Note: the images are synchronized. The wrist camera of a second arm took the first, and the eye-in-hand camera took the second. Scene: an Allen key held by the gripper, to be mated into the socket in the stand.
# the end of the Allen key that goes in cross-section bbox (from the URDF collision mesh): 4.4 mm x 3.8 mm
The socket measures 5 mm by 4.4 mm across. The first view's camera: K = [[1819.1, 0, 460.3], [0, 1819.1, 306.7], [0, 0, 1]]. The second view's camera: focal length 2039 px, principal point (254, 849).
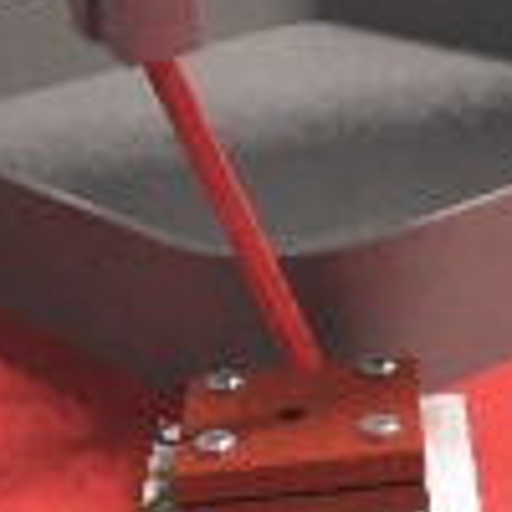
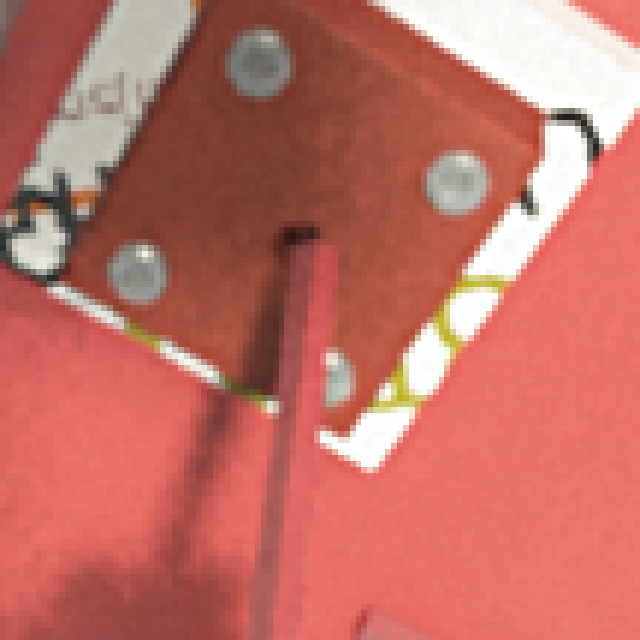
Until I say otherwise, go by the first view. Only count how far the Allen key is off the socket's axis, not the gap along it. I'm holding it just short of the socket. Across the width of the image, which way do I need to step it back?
To the left.
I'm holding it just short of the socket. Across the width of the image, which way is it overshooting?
To the right.
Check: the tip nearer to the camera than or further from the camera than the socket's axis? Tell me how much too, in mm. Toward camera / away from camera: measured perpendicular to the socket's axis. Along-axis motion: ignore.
Nearer, 0.7 mm
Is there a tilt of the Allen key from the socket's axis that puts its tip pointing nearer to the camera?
No
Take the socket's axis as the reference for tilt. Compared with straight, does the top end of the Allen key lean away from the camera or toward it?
toward
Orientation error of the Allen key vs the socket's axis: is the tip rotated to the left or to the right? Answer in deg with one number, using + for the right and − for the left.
+16.1
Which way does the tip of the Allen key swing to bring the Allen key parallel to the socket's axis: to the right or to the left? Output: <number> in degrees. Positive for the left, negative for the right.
+16.1
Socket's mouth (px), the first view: (288, 415)
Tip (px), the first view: (307, 366)
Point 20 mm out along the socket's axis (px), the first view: (270, 278)
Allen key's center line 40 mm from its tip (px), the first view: (183, 110)
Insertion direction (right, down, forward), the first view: [0.08, 0.92, 0.38]
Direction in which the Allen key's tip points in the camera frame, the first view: [0.34, 0.80, 0.49]
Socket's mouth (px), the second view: (298, 247)
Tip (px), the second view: (316, 257)
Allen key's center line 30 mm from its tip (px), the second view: (283, 546)
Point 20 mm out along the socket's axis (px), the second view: (278, 365)
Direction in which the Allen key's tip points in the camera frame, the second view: [0.10, -0.87, 0.48]
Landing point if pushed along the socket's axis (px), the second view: (322, 217)
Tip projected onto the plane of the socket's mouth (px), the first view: (313, 414)
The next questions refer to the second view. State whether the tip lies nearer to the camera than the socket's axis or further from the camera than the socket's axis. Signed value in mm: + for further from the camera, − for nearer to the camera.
-3.0
